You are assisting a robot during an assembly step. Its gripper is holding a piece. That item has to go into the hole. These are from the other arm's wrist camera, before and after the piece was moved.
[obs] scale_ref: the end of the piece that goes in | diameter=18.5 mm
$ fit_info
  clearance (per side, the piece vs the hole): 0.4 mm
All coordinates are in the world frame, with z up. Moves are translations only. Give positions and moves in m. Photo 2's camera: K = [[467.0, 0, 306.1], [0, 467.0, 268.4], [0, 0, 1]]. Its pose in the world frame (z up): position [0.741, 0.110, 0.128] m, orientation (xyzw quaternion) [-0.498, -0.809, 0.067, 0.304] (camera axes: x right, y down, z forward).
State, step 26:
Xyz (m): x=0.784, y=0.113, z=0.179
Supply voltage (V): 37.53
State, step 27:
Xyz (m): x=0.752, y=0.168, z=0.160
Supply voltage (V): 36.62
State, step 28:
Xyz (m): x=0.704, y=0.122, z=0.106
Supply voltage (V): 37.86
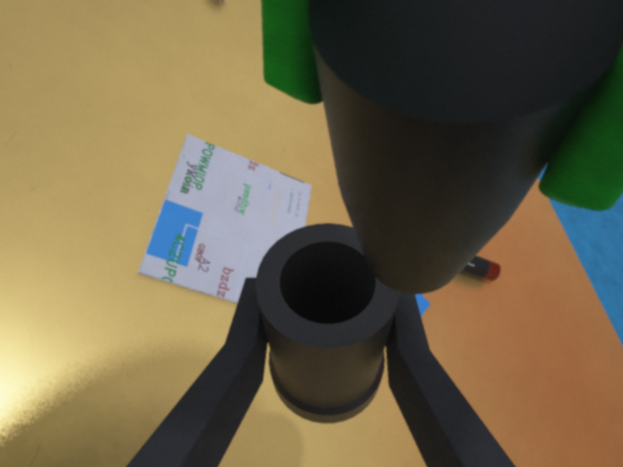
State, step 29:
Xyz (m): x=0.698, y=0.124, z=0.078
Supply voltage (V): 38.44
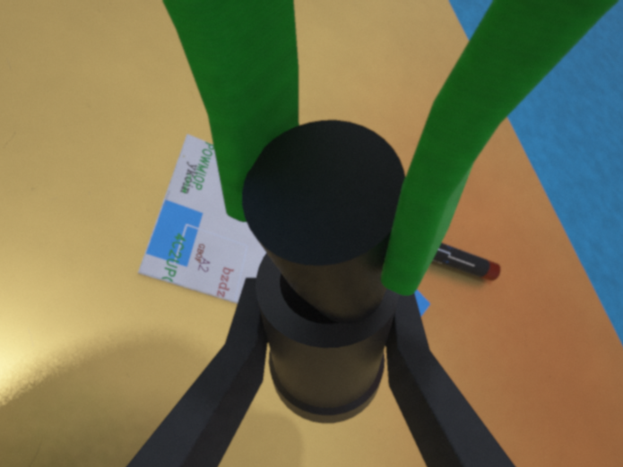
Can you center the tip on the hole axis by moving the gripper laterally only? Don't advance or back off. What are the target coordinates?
x=0.696, y=0.120, z=0.076

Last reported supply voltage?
38.44 V

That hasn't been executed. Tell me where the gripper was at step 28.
x=0.704, y=0.122, z=0.106
